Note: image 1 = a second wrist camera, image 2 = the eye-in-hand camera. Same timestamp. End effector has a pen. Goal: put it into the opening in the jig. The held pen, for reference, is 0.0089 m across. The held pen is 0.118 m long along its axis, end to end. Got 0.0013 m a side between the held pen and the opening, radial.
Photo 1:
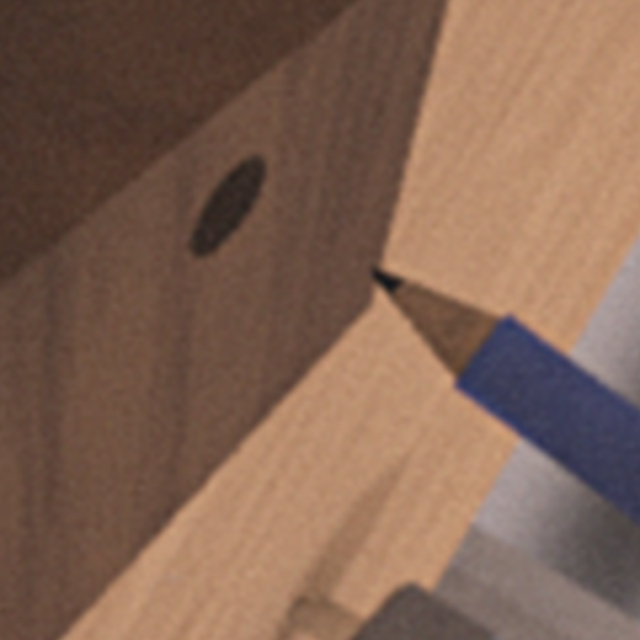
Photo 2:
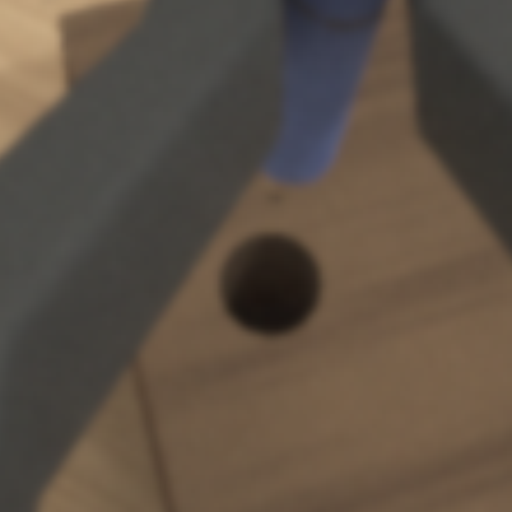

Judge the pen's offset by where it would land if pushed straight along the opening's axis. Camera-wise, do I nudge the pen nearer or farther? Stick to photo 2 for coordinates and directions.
nearer

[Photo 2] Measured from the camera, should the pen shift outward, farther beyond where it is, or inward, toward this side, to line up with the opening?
Inward

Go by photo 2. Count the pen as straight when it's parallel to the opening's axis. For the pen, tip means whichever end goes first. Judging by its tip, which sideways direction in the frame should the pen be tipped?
Right

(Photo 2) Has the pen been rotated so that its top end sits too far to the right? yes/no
yes

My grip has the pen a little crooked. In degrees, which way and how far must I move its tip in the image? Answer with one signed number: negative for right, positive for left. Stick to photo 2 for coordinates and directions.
-6°
